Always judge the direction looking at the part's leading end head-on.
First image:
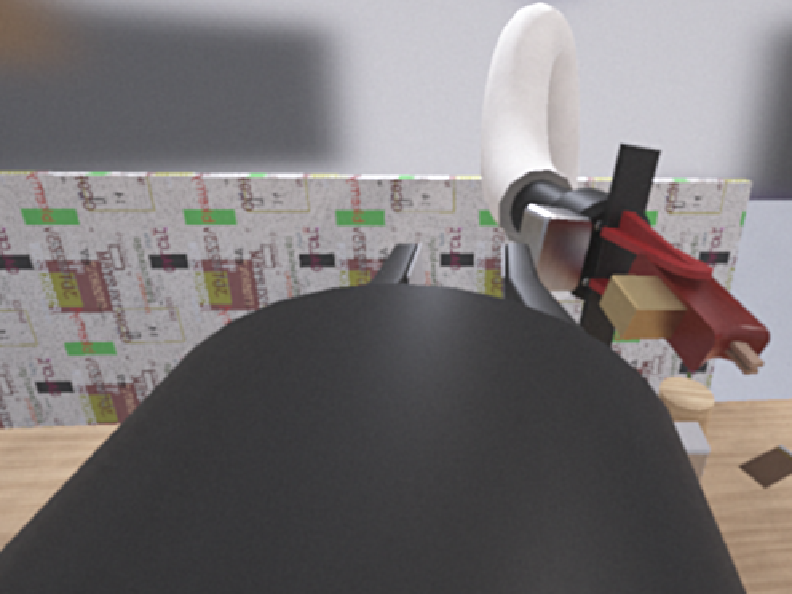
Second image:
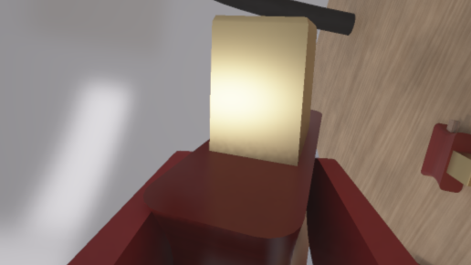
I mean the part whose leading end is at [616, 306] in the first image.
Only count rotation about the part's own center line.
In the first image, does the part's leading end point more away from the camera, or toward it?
toward
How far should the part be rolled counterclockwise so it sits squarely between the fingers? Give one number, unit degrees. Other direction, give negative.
15
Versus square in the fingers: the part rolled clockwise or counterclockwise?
clockwise
